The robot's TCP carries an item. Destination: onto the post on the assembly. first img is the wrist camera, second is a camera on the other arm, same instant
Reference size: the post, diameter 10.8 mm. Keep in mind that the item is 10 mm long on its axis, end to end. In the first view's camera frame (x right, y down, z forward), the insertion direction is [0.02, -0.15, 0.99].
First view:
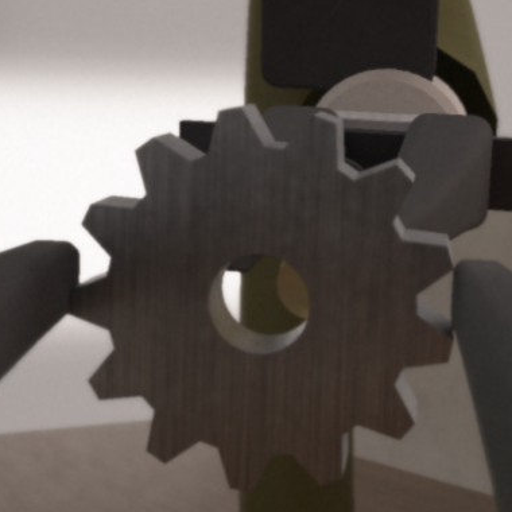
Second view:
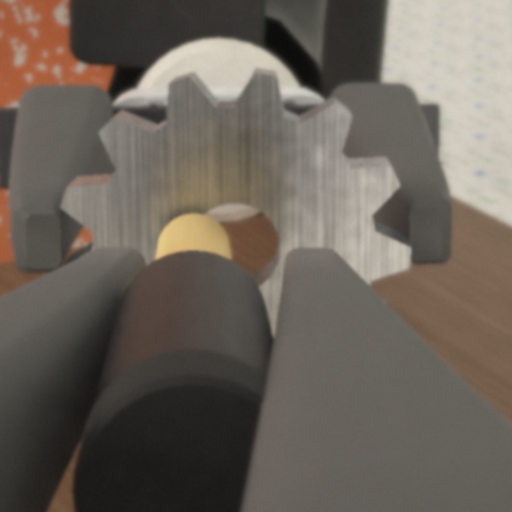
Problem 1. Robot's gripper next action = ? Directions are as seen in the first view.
Tilt the item's tail end 4 deg right, pivoting on its leading end. Move the item 6 mm right. Then push it straight on.
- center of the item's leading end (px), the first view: x=270, y=288
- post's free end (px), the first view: x=313, y=284
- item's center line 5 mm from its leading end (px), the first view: x=264, y=296
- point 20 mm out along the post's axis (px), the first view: x=304, y=321
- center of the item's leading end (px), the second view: x=234, y=248
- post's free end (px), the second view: x=193, y=249
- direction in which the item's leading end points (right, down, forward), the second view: [0.03, 0.15, -0.99]
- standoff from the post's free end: 2 mm
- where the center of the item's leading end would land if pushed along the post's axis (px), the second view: x=235, y=251
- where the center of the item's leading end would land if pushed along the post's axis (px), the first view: x=271, y=285
